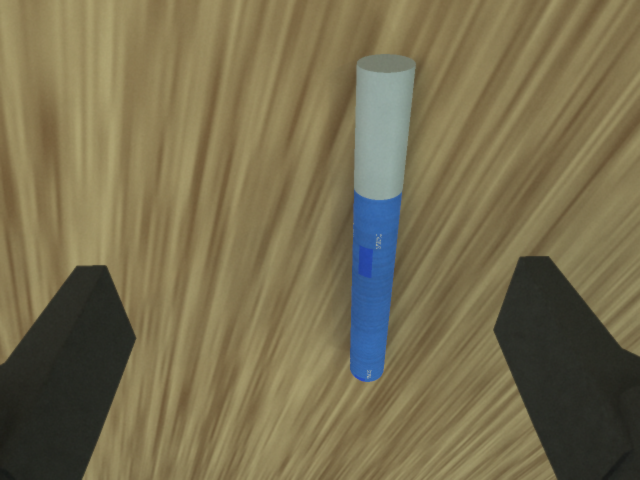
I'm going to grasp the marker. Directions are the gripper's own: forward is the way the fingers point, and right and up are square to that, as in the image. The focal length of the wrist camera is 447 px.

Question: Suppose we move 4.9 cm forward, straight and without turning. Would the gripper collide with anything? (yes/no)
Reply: no

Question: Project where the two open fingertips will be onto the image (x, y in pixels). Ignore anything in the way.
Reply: (180, 171) and (443, 166)

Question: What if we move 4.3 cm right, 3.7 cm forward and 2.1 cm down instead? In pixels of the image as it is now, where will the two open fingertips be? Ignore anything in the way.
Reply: (340, 255) and (591, 249)

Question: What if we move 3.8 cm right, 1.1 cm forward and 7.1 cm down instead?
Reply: (325, 435) and (557, 429)

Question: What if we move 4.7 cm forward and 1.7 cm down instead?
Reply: (190, 224) and (435, 220)
